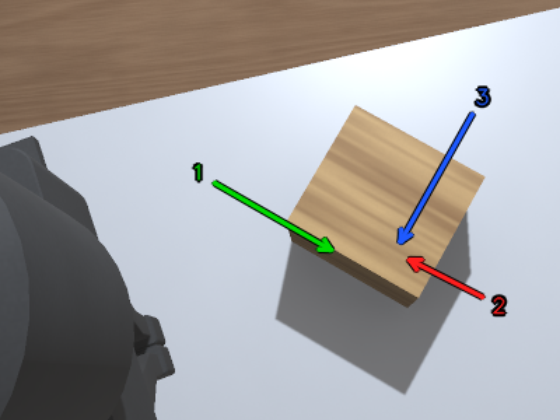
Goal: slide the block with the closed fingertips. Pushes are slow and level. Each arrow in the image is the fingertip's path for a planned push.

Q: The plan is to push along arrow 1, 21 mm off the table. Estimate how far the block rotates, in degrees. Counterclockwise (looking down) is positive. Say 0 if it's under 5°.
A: 35
